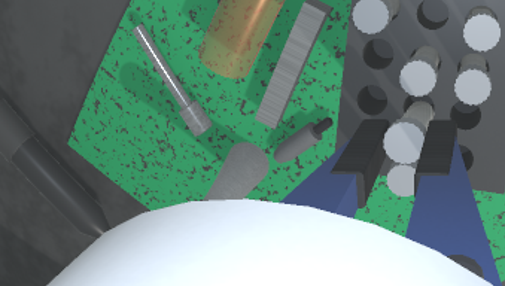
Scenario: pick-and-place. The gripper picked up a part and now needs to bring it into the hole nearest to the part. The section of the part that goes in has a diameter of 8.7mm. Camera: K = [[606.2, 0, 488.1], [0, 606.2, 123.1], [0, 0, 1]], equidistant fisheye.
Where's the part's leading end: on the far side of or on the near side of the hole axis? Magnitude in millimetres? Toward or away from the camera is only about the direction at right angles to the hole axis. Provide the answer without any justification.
1 mm to the near side

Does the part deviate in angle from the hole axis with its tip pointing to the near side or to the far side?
far side

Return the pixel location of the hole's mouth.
(418, 107)

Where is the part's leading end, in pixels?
(421, 113)

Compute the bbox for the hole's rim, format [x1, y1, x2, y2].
[403, 92, 434, 122]

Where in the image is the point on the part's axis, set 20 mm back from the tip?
(415, 123)

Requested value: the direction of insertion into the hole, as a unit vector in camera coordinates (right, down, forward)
[-0.02, -0.28, 0.96]

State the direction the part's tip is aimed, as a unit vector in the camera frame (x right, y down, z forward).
[-0.02, -0.17, 0.99]

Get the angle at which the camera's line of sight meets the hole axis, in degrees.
15.9

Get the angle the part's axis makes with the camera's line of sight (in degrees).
10.2

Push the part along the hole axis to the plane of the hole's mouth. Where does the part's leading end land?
(423, 107)

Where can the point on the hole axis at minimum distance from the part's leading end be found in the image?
(416, 113)

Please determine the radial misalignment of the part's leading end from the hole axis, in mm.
2
